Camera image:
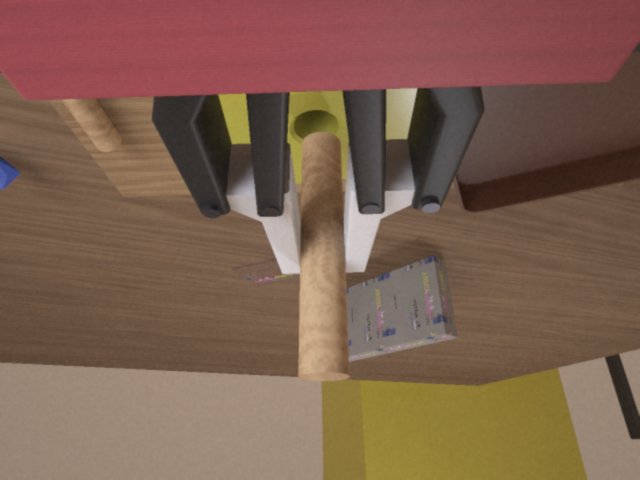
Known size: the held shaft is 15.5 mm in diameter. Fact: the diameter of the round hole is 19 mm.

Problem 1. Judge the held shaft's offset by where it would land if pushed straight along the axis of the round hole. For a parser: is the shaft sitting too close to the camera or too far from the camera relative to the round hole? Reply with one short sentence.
It is too close to the camera.

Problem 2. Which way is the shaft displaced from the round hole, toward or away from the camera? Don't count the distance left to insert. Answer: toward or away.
toward

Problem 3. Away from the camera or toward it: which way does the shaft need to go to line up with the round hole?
away

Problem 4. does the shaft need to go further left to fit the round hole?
yes
